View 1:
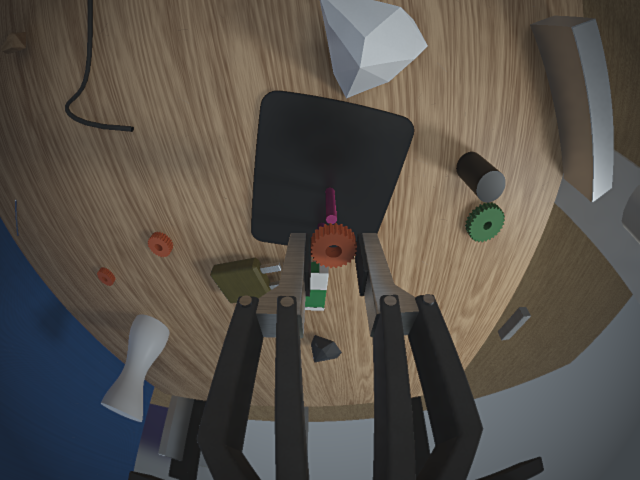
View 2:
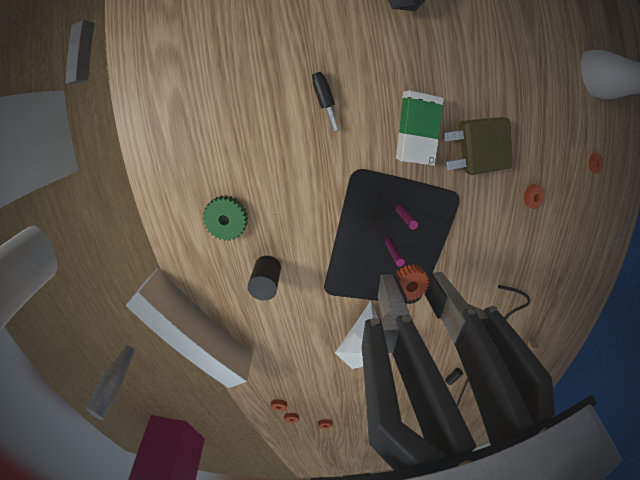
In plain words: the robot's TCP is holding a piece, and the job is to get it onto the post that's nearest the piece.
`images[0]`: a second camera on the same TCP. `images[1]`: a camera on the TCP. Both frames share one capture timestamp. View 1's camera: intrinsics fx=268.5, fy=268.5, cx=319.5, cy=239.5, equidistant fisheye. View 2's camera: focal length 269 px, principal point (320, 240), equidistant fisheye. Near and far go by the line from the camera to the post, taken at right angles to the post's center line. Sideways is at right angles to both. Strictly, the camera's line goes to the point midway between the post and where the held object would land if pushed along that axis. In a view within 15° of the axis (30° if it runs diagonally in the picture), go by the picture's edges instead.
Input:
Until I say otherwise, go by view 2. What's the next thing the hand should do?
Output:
It's lined up and straight, so guide it straight on.
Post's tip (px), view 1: (331, 219)
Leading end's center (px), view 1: (333, 241)
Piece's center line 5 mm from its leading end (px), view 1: (333, 247)
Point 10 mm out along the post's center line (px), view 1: (332, 230)
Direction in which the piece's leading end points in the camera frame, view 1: [0.00, -0.63, 0.78]
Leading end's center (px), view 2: (408, 279)
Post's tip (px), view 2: (400, 262)
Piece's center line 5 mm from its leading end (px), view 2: (411, 284)
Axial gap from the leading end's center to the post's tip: 21 mm
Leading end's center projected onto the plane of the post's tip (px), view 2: (400, 263)
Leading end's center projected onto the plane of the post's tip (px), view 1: (331, 218)
